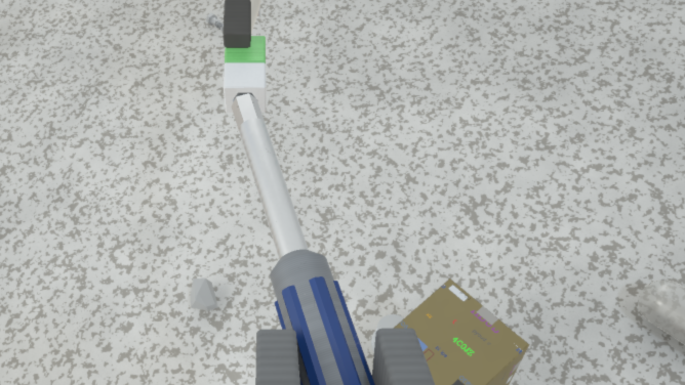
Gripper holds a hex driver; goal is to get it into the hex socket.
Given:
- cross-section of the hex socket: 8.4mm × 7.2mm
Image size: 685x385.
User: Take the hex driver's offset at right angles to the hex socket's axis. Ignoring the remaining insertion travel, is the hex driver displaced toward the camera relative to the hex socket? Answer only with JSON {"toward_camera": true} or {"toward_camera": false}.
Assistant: {"toward_camera": true}
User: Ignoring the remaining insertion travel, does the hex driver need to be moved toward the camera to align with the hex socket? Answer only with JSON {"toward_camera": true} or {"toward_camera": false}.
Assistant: {"toward_camera": false}
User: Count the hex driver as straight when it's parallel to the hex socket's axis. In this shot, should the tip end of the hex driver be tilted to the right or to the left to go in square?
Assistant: It should be tilted to the right.
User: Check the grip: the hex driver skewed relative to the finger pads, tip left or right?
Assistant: Left
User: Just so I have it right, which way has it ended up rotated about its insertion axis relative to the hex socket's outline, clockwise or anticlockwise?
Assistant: Anticlockwise
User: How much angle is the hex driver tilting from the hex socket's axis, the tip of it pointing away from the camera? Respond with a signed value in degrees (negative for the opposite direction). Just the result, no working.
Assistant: -0.5
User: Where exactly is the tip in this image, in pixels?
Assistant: (243, 101)
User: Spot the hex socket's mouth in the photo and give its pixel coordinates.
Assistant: (245, 100)
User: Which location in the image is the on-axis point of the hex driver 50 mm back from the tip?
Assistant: (290, 245)
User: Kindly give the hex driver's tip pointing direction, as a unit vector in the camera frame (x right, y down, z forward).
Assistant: [-0.27, -0.84, 0.47]
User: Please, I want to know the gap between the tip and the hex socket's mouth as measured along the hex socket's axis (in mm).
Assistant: 12 mm
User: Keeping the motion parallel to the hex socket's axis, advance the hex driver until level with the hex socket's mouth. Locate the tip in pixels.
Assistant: (244, 72)
